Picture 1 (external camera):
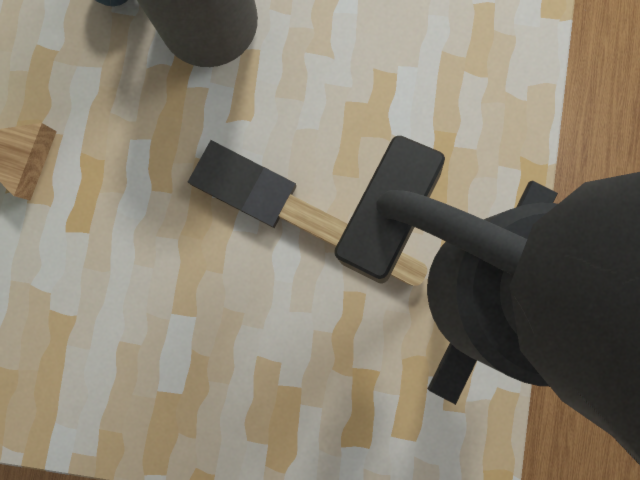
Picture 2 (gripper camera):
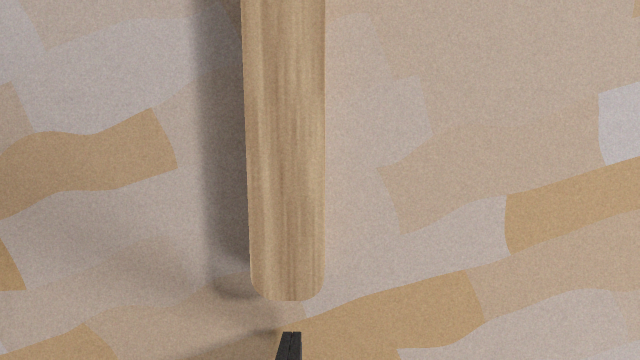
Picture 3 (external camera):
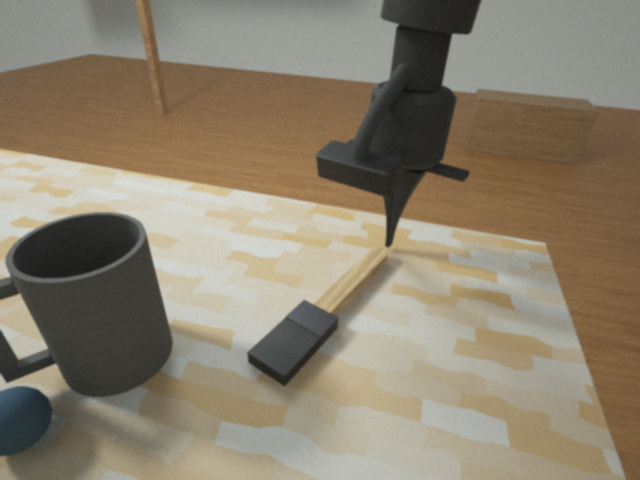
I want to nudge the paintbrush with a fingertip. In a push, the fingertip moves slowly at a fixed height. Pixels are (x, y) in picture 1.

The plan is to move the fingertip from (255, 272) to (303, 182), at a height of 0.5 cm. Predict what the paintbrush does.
It slides, and turns clockwise by about 20° (seen from above).
